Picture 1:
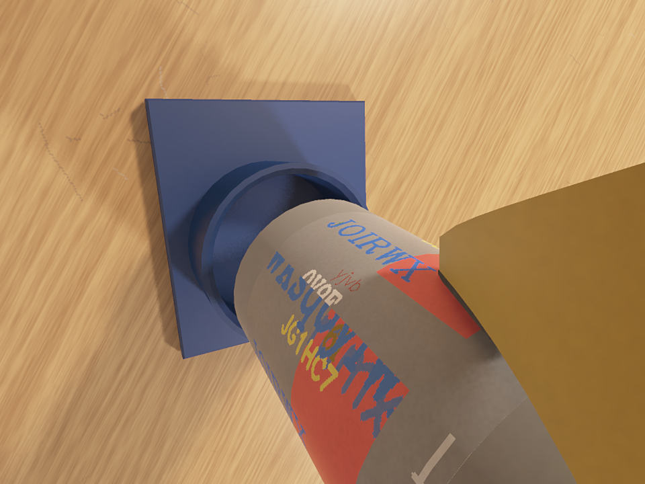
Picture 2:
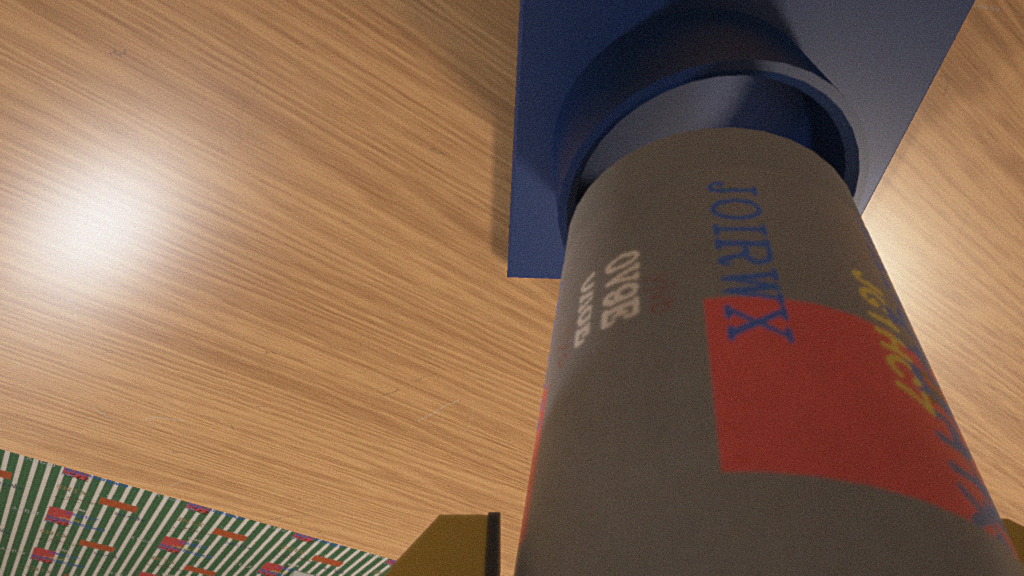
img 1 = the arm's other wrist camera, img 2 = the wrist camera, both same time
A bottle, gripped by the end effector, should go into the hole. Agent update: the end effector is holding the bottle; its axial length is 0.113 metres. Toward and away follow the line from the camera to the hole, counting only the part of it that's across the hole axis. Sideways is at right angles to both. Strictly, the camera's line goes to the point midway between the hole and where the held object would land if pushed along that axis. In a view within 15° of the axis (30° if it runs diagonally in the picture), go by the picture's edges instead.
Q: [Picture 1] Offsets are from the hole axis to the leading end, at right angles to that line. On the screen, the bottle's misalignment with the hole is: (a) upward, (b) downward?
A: (b) downward
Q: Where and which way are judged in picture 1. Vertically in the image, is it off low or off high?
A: Low
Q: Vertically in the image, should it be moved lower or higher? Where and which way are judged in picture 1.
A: Higher
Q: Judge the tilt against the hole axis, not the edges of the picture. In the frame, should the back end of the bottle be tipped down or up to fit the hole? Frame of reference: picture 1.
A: up
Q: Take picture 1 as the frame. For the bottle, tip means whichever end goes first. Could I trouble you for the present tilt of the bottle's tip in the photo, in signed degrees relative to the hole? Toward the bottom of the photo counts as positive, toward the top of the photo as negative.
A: -9°
